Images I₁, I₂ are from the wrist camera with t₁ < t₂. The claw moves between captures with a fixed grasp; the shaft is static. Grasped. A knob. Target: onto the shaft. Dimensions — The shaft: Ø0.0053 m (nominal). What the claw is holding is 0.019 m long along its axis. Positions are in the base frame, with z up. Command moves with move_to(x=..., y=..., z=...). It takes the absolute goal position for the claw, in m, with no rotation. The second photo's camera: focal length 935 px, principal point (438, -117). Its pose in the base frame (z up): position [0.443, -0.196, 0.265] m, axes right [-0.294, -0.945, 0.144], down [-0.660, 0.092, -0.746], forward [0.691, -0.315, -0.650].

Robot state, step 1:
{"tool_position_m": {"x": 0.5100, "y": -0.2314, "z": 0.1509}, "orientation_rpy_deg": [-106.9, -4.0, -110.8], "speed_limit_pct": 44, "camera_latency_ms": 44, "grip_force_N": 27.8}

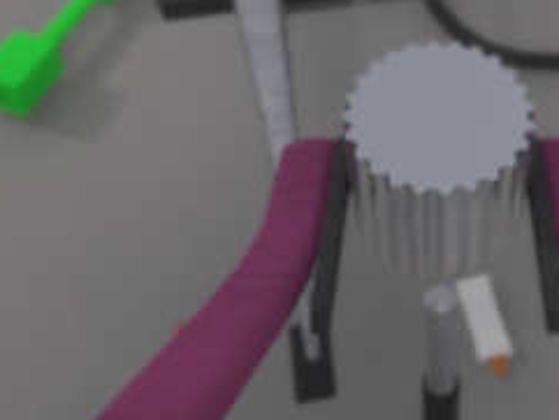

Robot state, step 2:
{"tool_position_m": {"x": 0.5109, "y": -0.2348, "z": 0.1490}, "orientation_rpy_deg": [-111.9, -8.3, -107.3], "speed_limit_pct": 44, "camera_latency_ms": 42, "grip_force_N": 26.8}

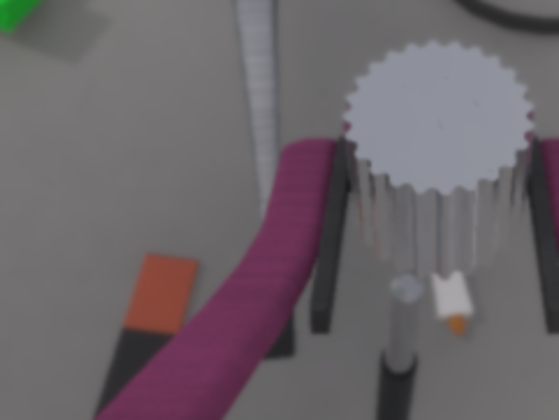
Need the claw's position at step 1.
{"x": 0.5100, "y": -0.2314, "z": 0.1509}

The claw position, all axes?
{"x": 0.5109, "y": -0.2348, "z": 0.1490}

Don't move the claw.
move_to(x=0.5109, y=-0.2348, z=0.1490)
